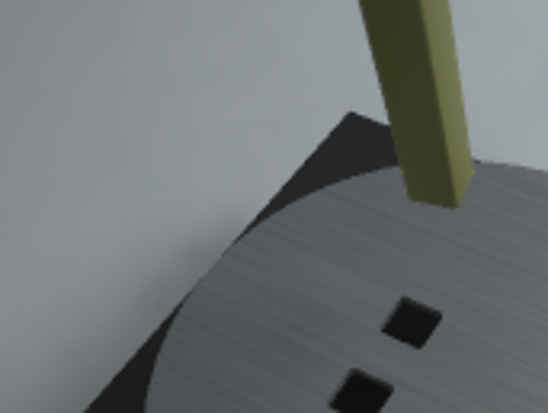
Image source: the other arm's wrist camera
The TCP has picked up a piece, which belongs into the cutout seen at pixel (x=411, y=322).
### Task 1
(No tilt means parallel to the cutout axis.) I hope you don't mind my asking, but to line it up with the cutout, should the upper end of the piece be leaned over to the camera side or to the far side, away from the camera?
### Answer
Far side

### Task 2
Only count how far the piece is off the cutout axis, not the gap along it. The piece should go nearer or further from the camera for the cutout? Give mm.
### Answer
Nearer, 11.9 mm.

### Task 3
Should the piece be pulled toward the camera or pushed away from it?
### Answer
pulled

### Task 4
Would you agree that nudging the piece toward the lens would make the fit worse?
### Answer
No

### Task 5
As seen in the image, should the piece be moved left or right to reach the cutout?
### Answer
Left

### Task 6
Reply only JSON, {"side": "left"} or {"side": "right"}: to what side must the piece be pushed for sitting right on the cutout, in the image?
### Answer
{"side": "left"}

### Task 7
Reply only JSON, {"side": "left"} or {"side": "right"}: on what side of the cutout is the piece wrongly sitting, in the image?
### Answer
{"side": "right"}

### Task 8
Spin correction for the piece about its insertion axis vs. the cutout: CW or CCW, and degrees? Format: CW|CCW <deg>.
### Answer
CW 8

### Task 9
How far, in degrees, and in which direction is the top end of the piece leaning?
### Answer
7° to the left

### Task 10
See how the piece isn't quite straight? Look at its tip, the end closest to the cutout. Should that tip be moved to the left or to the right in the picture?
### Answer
Left

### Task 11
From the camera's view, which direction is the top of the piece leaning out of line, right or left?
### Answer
Left
